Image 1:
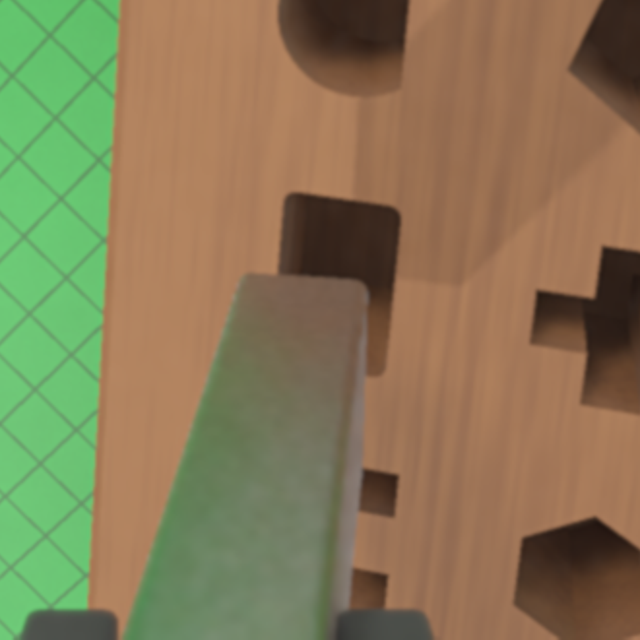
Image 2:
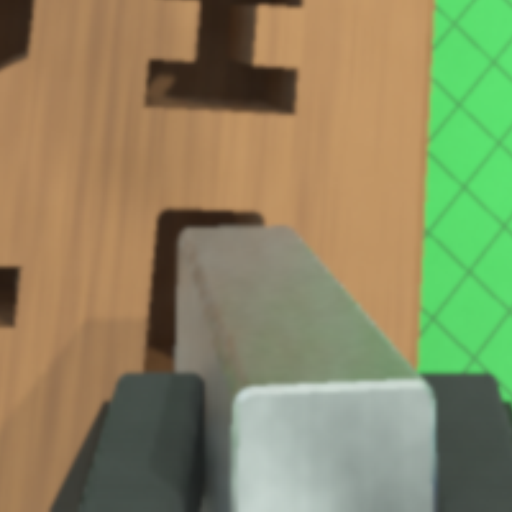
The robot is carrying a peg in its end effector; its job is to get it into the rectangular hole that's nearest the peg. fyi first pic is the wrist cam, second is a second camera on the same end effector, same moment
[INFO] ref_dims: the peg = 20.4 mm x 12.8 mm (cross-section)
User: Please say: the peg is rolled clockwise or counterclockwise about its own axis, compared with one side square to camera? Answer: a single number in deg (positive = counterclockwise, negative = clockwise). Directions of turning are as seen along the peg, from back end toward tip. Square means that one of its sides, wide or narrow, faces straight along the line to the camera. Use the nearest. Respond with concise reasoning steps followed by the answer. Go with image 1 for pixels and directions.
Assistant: Across its tip, its midline runs from (238, 363) to (365, 374)
Square to the camera, that would run from (239, 354) to (364, 383)
So it's rolled about 9° counterclockwise
=> 9

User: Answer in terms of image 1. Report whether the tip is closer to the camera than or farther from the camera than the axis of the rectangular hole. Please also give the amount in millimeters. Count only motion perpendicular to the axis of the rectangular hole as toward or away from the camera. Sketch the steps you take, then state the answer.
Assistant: Image 1: tip at (301, 369), rectangular hole at (334, 285)
Image 2: tip at (236, 327), rectangular hole at (205, 302)
Let g be the gap along the axis, d the offset away from image 1's camera, and s the offset to the right in image 1
s ≈ -0.7 mm
In image 1 it looks 8.8 mm out along the axis: 0.45 g + 0.9 d = 8.8
In image 2 it looks 4.0 mm out along the axis: 0.25 g - 0.66 d - 0.71 s = 4.0
Solving: g = 17.2 mm, d = 1.2 mm
=> Farther, 1.2 mm

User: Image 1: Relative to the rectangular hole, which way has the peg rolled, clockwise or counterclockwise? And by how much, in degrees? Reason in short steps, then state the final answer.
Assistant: Across its tip, its midline runs from (238, 363) to (365, 374)
Matched to the rectangular hole, that would run from (238, 360) to (365, 378)
So it's rolled about 4° counterclockwise
=> Counterclockwise, 4°

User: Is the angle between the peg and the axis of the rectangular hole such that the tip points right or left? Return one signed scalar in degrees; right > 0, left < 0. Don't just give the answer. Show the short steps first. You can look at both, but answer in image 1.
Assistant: Tip at (301, 369)
30 mm back along its center line: (263, 561)
If it were straight, that would be at (242, 556)
The difference has a component of 21.9 px right
At about 12.84 px/mm, that's 21.9 / 12.84 = 1.7 mm
Its back end leans asin(1.7 / 30) = 3° that way, so its tip points left
=> -3

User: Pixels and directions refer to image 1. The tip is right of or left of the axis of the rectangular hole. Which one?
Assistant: Left

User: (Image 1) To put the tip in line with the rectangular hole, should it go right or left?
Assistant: Right
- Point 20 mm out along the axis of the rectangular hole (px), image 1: (307, 374)
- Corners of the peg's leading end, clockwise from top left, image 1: (238, 270), (367, 279), (363, 466), (238, 454)
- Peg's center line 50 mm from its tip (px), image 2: (310, 503)
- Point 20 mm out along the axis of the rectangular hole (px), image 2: (230, 345)
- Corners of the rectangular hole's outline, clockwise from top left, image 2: (157, 207), (266, 211), (253, 398), (140, 396)
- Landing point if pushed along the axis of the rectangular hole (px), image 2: (213, 292)
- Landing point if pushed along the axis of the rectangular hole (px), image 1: (325, 293)

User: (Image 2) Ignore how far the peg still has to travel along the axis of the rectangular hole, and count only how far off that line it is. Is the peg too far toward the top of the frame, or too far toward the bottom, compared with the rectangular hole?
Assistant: Too far toward the top
